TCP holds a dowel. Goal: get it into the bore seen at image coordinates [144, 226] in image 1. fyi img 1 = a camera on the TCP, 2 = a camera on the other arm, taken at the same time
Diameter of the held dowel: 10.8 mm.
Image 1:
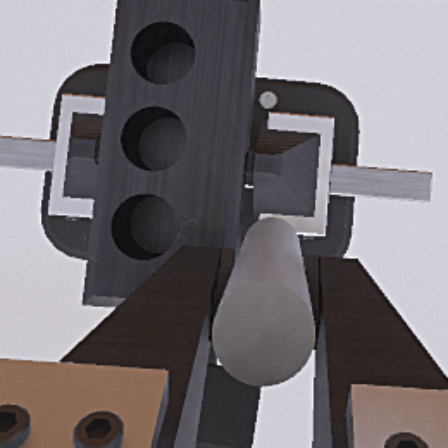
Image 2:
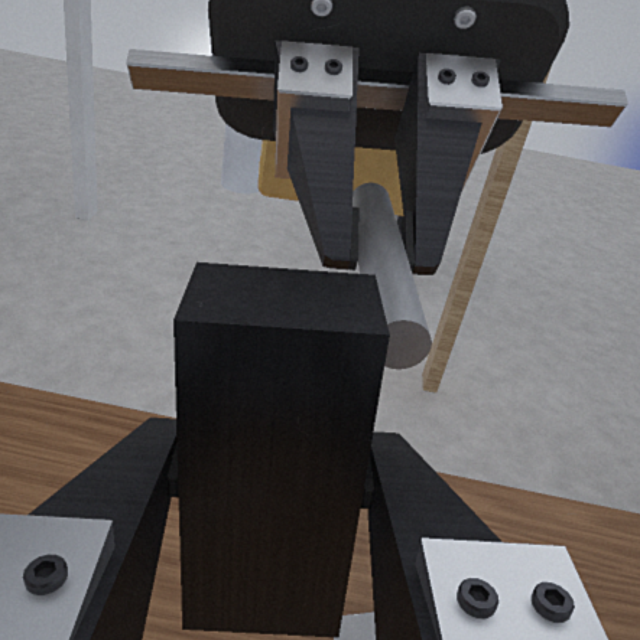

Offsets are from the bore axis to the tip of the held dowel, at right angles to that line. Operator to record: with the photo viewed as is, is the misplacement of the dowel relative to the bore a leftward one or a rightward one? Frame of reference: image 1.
Rightward
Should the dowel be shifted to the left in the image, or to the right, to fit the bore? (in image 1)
It should be shifted to the left.
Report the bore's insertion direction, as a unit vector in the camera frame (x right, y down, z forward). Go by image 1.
[-0.05, 0.11, 0.99]
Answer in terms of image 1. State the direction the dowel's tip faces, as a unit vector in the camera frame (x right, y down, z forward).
[-0.04, 0.03, 1.00]
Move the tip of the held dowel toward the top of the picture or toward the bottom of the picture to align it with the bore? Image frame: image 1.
Up
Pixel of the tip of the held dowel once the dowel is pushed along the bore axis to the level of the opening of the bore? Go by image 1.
(271, 244)
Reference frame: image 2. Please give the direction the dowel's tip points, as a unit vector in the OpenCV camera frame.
[-0.01, 0.55, -0.83]
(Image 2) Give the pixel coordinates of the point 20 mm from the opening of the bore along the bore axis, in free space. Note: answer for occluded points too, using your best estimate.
(266, 294)
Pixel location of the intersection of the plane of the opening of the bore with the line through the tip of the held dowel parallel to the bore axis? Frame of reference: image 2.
(401, 347)
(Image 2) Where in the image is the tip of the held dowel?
(401, 345)
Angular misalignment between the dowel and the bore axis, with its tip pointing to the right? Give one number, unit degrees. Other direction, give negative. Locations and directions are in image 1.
1
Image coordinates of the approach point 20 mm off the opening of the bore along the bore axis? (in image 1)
(123, 230)
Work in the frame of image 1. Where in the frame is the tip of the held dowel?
(271, 244)
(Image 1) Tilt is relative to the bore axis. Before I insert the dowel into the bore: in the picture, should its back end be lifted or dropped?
Lifted
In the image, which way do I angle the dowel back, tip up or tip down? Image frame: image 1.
Tip down
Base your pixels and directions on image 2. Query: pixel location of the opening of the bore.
(260, 344)
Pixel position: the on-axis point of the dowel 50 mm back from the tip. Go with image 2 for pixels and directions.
(375, 227)
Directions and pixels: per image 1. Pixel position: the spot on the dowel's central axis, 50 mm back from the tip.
(266, 300)
